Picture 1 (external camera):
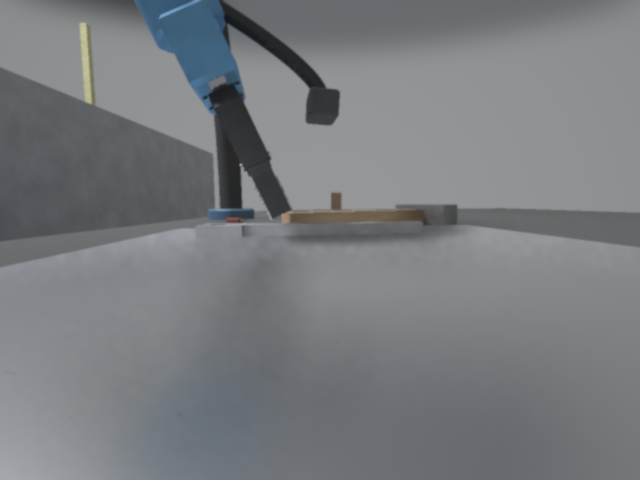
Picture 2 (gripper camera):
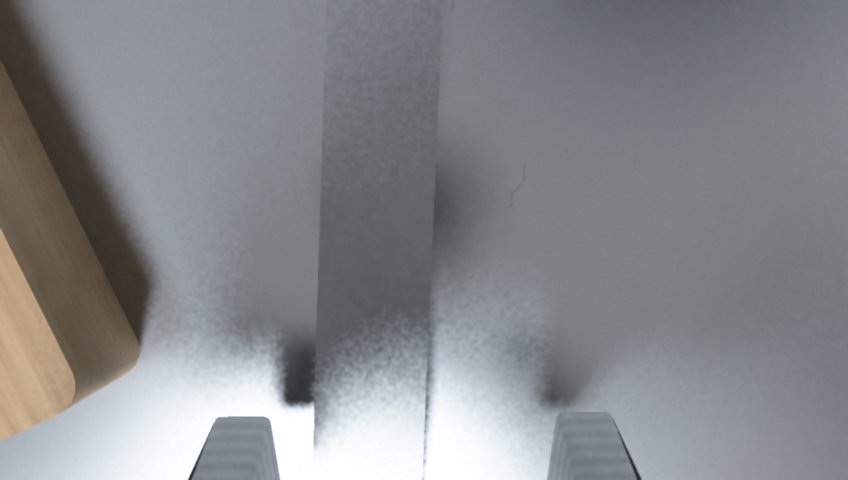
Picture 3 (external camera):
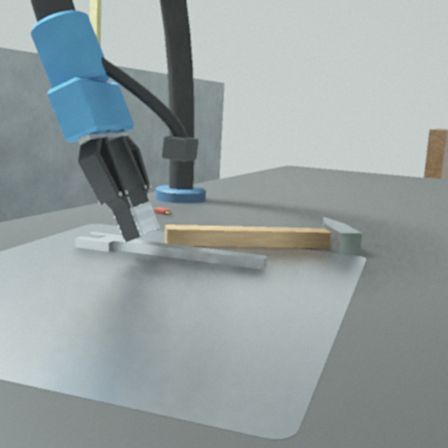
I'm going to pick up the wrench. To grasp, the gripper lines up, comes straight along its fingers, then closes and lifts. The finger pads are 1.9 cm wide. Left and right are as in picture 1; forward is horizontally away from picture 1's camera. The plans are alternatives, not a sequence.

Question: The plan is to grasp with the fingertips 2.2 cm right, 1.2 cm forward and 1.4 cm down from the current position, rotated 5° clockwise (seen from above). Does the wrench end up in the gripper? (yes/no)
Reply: yes

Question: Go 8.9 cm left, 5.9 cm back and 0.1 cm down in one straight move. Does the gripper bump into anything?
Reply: No.

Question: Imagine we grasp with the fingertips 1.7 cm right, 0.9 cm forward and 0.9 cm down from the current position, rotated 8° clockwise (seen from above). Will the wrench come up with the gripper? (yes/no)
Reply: yes

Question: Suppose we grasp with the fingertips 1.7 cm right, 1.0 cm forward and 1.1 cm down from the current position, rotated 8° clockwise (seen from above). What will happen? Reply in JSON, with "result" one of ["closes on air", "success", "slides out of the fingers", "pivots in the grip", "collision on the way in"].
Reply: {"result": "success"}

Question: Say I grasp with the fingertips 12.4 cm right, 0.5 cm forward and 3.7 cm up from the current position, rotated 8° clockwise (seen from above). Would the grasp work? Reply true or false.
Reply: false

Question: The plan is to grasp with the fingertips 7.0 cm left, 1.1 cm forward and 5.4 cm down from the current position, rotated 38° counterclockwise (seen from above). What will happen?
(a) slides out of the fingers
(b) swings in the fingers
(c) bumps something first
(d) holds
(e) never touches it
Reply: c

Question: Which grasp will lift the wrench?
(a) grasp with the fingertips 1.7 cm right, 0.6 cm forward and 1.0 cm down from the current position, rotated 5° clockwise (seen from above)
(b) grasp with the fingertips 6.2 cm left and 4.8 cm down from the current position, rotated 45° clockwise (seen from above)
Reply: (a)

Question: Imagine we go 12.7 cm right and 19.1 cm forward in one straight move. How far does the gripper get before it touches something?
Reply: About 2.8 cm

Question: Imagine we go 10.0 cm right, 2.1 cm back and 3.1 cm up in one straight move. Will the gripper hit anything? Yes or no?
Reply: No

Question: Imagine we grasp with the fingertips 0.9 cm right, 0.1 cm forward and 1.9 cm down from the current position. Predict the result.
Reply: A finger hits the table on the way in.
